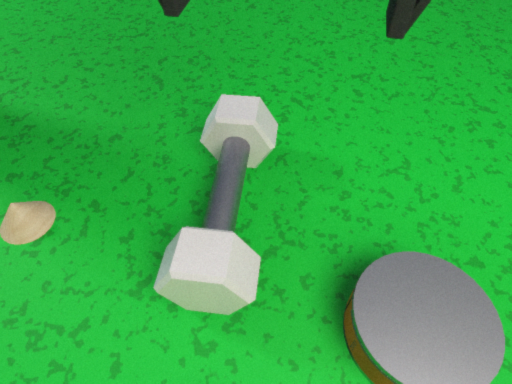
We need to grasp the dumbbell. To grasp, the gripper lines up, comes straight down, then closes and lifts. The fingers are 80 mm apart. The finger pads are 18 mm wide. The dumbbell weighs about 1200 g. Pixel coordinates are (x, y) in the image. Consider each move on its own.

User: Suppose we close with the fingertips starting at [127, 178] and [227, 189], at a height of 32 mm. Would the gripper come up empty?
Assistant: Yes.

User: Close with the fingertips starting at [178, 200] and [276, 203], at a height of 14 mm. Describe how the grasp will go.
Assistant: It's held firmly, and lifts cleanly.

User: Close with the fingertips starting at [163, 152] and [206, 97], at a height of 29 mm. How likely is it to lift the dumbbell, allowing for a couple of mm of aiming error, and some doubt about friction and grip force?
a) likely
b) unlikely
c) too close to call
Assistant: b

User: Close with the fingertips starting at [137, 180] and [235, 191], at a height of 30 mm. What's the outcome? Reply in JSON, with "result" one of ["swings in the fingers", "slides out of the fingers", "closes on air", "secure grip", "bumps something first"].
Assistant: {"result": "bumps something first"}

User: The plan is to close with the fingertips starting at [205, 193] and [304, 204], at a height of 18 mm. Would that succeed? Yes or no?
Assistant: Yes
